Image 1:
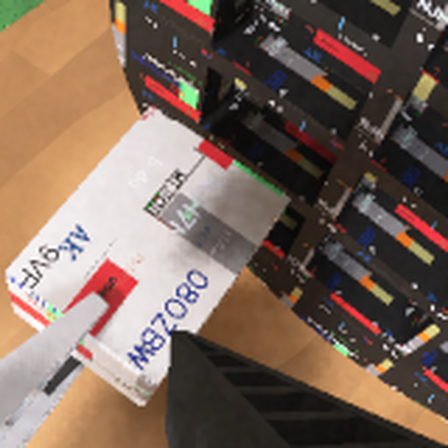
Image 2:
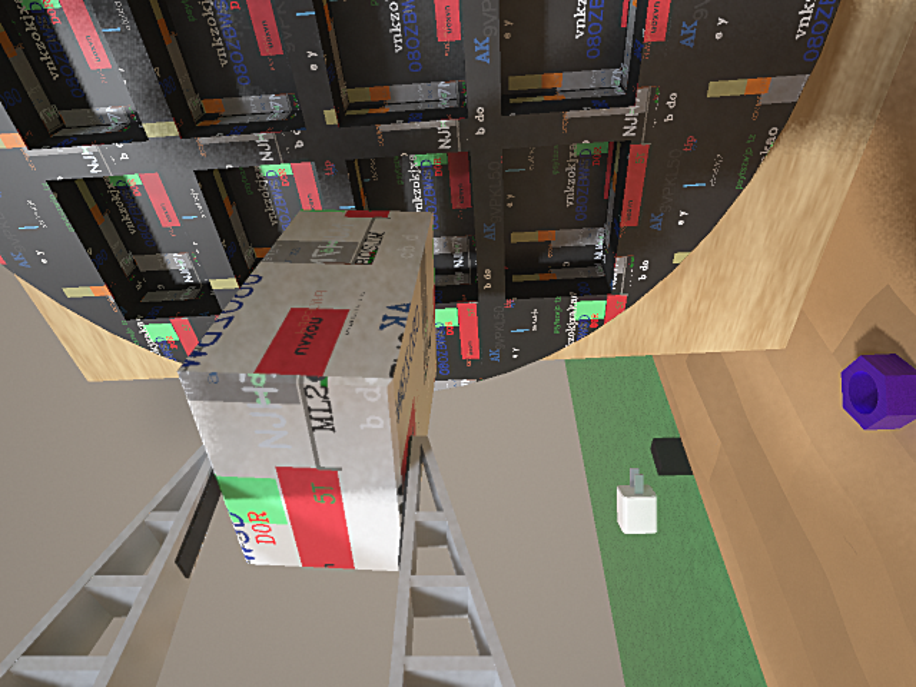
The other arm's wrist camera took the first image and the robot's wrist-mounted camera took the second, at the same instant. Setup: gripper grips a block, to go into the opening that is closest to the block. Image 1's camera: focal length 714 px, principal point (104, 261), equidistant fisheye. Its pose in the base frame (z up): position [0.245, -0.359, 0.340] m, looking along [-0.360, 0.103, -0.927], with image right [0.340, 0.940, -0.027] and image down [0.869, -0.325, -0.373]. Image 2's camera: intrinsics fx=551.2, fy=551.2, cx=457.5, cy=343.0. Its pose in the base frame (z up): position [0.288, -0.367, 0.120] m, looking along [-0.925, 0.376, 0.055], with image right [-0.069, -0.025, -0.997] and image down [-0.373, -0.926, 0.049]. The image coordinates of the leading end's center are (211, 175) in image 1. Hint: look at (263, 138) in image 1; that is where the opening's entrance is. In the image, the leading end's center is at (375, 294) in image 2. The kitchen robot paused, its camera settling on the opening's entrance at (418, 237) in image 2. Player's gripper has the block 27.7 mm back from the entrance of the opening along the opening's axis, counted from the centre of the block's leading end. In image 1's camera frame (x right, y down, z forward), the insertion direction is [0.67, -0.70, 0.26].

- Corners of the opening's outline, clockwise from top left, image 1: (208, 65), (338, 157), (312, 207), (198, 124)
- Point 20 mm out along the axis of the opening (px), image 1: (227, 178)
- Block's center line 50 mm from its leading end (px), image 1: (114, 298)
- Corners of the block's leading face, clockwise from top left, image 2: (305, 211), (429, 214), (433, 365), (330, 361)
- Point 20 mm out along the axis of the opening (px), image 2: (413, 271)
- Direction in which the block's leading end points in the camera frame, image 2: [0.05, -0.57, 0.82]
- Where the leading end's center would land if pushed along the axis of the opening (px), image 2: (386, 244)
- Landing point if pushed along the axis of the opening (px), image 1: (263, 119)
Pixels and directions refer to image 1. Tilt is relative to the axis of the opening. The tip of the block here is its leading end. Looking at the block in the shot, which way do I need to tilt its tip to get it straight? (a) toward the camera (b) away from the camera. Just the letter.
a
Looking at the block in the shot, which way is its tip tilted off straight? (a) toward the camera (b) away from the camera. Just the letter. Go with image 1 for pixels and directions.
b
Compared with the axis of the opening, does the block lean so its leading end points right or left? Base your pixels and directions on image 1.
Left
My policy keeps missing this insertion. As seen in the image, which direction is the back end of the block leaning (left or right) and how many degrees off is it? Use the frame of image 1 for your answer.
Right, 4 degrees
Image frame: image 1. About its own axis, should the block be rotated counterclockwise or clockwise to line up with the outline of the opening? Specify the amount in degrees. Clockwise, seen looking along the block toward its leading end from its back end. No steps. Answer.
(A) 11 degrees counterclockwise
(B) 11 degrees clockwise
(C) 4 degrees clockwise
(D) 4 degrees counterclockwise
D
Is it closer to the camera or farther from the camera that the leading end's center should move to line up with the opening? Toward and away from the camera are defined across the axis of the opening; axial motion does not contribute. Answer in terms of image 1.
Farther
